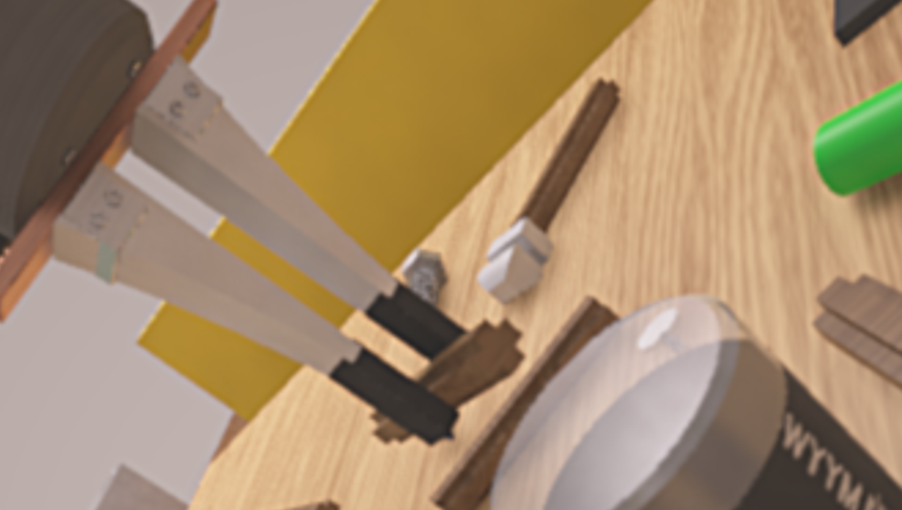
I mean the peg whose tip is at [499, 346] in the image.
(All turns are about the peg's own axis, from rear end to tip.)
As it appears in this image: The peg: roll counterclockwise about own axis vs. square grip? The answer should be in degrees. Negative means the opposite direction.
-7

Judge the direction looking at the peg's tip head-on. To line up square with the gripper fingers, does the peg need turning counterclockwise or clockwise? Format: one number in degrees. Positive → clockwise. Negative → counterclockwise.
-7
